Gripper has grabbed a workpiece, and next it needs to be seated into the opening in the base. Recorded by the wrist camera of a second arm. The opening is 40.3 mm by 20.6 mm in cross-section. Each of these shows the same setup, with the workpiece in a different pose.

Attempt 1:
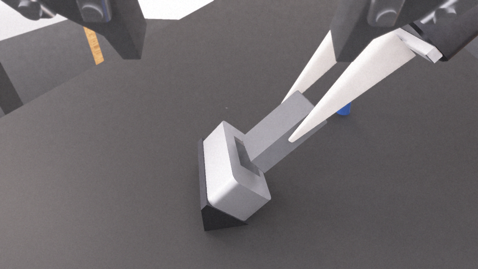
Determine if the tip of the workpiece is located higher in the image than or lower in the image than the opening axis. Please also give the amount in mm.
3.1 mm lower
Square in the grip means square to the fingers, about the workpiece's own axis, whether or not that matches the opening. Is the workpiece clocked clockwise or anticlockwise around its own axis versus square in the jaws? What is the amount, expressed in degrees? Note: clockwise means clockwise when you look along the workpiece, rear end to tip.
1° clockwise
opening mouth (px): [246, 155]

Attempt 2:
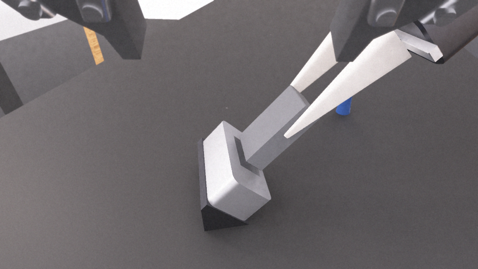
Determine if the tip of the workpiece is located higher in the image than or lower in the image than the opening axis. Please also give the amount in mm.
0.0 mm
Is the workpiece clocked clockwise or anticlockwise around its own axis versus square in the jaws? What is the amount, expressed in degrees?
0°
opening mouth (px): [246, 155]
